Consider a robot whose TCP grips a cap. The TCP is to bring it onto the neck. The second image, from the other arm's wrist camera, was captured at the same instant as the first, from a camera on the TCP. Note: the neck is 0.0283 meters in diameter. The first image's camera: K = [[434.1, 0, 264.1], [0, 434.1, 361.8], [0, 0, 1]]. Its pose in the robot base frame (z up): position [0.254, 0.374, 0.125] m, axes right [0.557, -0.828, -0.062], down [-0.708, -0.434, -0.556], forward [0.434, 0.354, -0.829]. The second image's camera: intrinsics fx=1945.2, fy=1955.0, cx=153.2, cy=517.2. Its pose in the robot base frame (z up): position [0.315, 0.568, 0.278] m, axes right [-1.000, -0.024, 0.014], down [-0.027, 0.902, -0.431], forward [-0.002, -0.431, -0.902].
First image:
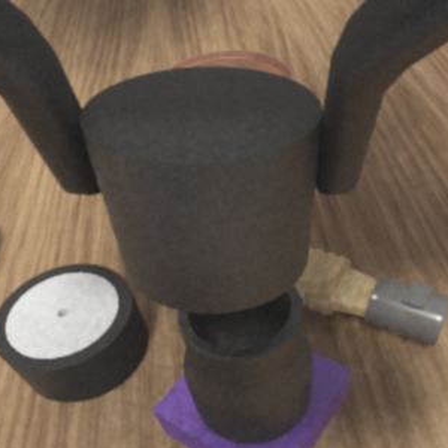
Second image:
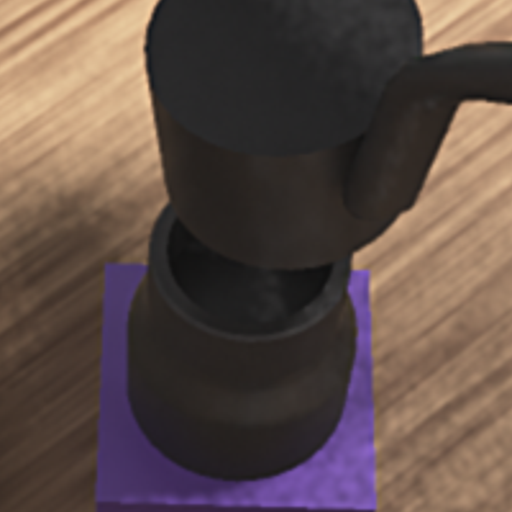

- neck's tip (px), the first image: (239, 307)
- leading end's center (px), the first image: (217, 251)
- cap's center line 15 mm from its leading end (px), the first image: (209, 169)
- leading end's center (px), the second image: (290, 161)
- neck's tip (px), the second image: (250, 250)
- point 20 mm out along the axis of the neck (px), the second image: (259, 163)
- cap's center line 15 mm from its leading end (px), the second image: (286, 88)
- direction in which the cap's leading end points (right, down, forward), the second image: [0.10, 0.43, 0.90]
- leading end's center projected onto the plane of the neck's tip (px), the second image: (279, 246)
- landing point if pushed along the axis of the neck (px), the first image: (231, 320)
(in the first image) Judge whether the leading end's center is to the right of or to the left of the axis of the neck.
left
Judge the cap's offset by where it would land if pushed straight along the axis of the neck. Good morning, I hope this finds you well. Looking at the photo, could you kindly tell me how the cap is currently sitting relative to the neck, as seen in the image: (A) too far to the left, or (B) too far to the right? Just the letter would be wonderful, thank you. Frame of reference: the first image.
A
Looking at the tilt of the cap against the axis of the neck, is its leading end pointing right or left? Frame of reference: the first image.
left
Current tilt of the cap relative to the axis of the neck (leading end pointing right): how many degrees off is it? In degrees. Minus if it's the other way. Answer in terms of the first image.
-4
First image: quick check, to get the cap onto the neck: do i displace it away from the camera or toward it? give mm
away from the camera, 3.4 mm
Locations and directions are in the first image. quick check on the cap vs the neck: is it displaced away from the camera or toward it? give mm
toward the camera, 3.4 mm
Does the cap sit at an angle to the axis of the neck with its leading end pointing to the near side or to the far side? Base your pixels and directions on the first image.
near side
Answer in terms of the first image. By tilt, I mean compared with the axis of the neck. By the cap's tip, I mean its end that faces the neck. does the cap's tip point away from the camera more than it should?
no
